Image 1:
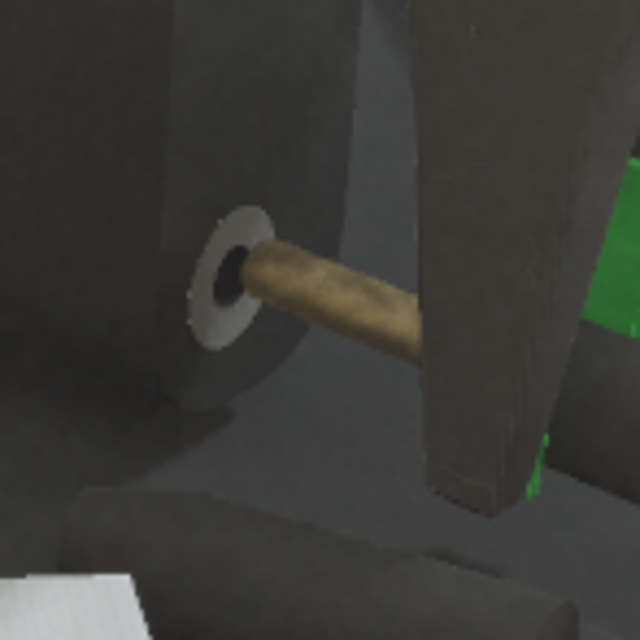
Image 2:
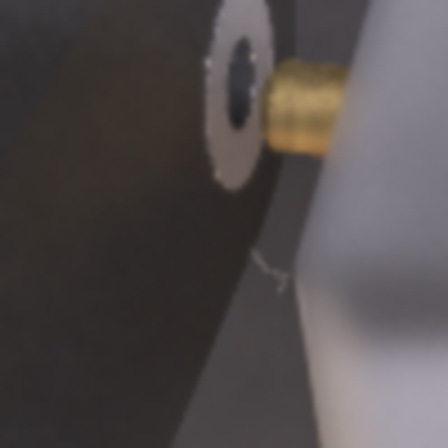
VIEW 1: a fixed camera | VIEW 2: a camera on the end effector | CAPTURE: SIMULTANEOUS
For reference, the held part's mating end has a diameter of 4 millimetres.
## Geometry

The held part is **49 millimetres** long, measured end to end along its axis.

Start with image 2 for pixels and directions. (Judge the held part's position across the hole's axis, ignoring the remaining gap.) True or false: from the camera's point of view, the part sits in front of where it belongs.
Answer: True
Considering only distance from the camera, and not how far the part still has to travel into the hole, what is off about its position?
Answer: It is too close to the camera
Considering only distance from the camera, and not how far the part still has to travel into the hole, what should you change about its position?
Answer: Move it farther from the camera
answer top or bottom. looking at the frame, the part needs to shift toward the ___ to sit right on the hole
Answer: top
